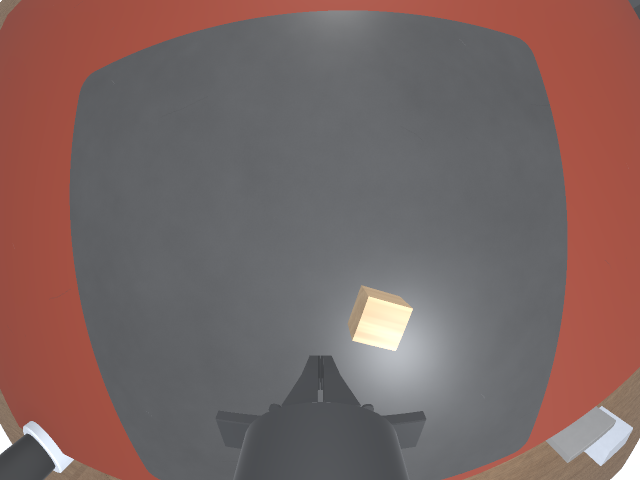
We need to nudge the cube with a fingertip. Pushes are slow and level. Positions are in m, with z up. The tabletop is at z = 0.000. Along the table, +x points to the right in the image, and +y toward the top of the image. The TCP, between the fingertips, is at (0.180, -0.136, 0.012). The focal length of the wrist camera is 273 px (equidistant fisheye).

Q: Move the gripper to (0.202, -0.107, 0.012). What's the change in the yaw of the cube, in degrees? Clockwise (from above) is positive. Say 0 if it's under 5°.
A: 41

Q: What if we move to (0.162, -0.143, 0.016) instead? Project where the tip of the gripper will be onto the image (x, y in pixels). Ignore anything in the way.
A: (288, 373)

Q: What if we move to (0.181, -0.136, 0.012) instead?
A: (321, 360)
